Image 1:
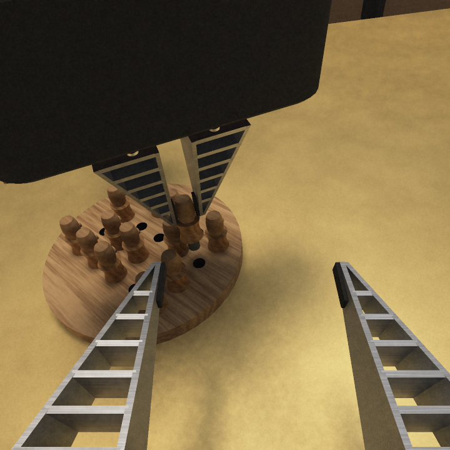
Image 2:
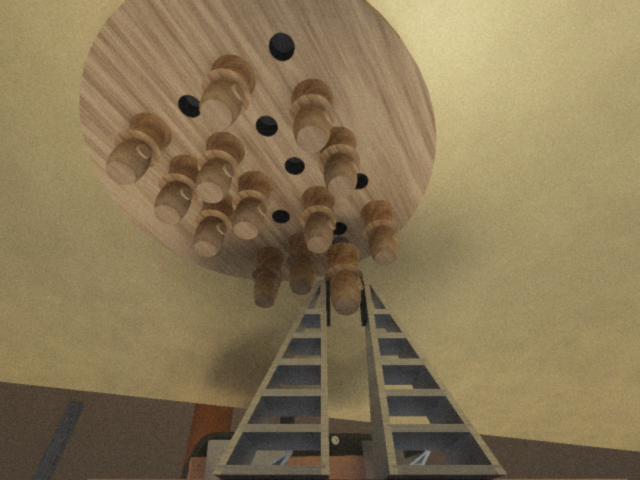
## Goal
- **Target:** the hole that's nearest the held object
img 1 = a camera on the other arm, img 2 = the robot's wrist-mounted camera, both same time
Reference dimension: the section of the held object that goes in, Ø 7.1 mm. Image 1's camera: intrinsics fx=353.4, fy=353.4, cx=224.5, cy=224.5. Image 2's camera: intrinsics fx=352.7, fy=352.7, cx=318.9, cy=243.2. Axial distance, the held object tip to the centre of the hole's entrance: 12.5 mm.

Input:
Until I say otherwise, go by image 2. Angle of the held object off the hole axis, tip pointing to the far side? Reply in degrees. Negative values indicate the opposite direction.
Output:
+7
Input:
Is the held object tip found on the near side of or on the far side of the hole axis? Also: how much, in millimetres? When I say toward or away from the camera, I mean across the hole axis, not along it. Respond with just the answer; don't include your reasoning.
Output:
near side, 3 mm
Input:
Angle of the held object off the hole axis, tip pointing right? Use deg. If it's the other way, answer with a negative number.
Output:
-1
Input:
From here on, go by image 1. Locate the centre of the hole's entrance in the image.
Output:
[199, 263]
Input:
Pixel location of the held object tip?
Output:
[194, 247]
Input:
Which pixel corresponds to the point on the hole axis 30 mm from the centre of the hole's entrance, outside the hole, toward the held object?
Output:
[191, 231]
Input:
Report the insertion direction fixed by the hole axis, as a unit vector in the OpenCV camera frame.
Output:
[0.10, 0.69, 0.72]
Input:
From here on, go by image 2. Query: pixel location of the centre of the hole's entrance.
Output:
[338, 228]
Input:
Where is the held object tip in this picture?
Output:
[340, 242]
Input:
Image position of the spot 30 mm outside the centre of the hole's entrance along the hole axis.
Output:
[341, 279]
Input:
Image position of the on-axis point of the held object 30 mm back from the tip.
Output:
[345, 293]
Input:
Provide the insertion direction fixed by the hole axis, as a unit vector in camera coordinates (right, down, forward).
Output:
[-0.01, -0.70, 0.72]
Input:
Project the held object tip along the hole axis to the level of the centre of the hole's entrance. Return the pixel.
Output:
[338, 223]
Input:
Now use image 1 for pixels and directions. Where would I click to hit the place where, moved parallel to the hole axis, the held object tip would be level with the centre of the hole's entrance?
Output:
[197, 259]
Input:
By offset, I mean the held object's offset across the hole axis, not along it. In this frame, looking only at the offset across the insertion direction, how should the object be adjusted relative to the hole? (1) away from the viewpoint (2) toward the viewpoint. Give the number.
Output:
2
